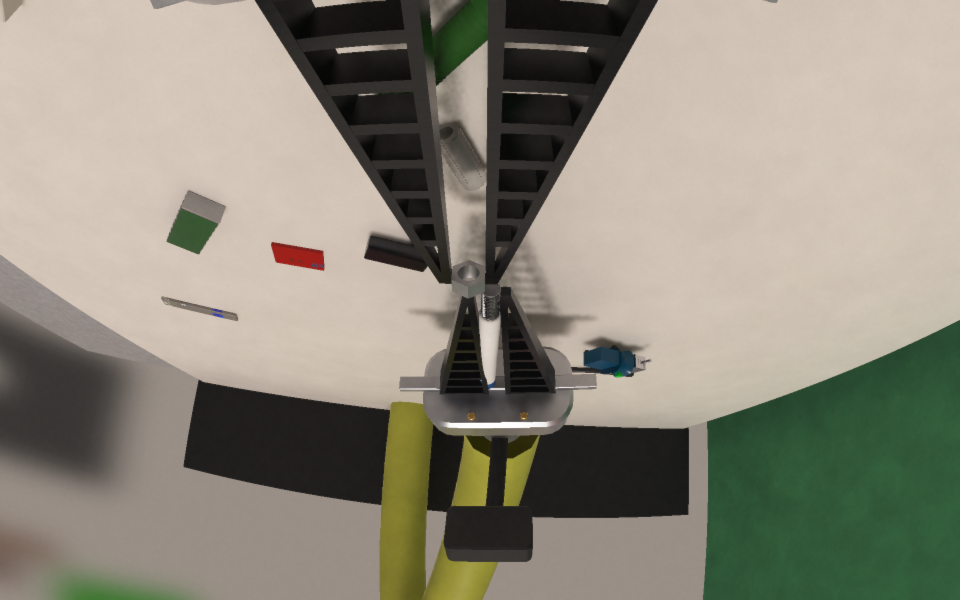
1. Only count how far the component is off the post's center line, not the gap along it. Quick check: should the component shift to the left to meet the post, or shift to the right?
It should shift to the right.

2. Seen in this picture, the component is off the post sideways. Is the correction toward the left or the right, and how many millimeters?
Toward the right, 8.7 mm

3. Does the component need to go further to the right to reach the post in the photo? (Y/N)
Y

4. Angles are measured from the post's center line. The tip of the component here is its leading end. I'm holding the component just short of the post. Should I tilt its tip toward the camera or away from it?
Away from the camera.
